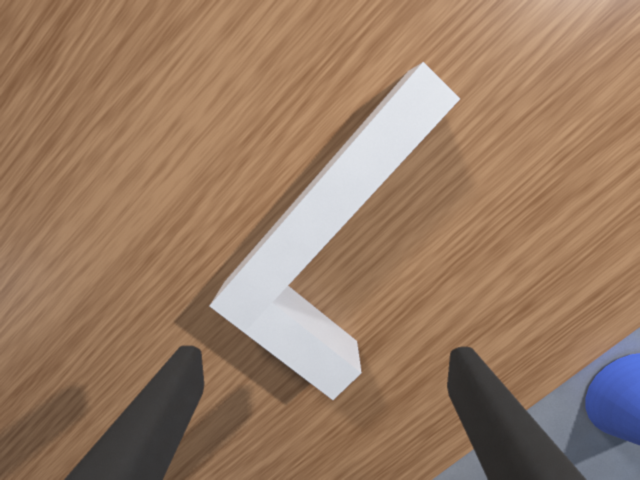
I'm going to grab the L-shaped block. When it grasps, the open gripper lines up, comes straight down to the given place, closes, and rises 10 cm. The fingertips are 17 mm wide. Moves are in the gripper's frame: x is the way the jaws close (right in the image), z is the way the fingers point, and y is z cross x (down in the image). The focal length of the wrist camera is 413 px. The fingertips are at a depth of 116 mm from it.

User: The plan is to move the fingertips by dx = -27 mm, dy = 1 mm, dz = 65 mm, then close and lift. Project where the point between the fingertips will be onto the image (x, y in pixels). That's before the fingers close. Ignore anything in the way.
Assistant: (263, 284)

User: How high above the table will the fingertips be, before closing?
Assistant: 19 mm

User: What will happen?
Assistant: It's held firmly, and lifts cleanly.

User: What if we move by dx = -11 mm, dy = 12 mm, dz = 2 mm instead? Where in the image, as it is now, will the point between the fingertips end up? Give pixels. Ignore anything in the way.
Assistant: (286, 400)

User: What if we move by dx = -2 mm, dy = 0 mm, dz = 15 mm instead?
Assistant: (319, 342)

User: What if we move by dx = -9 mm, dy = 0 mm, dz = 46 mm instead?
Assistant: (303, 300)

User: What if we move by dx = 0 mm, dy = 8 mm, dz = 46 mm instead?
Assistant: (325, 319)

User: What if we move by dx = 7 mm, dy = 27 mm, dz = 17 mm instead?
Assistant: (345, 410)
